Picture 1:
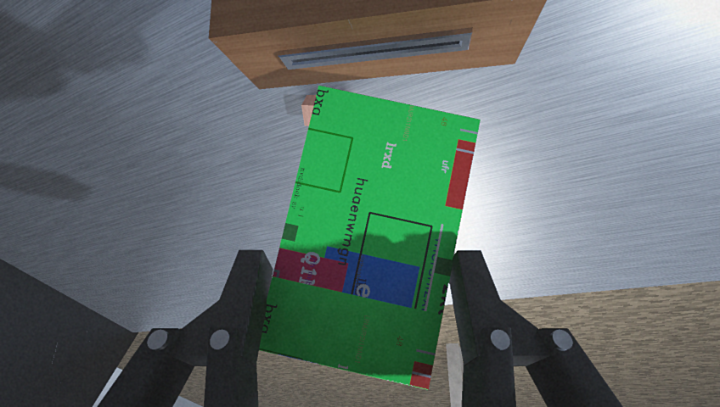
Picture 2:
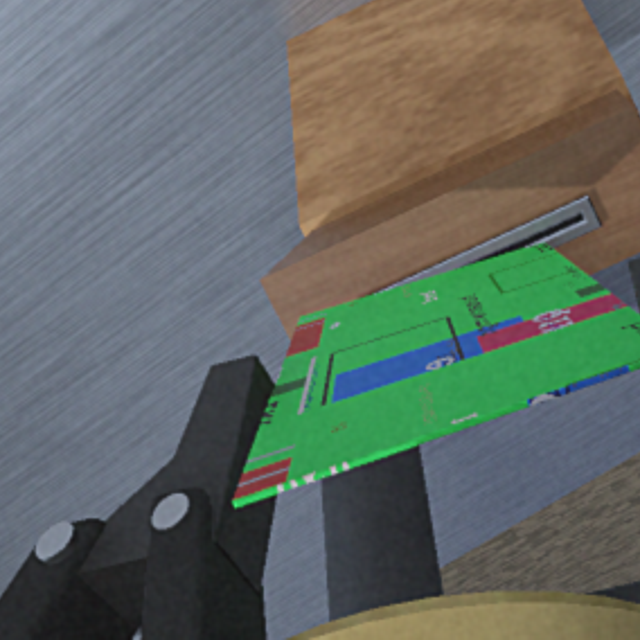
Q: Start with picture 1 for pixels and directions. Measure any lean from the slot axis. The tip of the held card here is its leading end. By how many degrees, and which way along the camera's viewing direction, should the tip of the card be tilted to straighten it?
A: 2° away from the camera

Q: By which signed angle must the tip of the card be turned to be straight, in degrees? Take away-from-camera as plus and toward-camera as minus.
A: +2°

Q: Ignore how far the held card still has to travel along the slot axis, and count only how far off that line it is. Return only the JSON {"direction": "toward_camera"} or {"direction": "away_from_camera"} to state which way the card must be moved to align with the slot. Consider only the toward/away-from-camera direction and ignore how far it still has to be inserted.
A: {"direction": "toward_camera"}

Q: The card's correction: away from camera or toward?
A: Toward the camera.

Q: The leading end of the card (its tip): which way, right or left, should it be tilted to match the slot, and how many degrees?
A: Left, 13°

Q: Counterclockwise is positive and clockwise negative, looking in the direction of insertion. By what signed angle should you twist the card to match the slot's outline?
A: +11°

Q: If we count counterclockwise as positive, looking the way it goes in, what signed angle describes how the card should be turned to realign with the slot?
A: 11°

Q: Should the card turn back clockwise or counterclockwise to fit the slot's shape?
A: counterclockwise

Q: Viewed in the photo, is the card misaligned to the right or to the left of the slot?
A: Right

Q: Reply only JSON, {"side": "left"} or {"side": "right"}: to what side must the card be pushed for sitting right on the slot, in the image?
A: {"side": "left"}

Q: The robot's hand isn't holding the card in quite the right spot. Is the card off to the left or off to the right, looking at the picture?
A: It's off to the right.
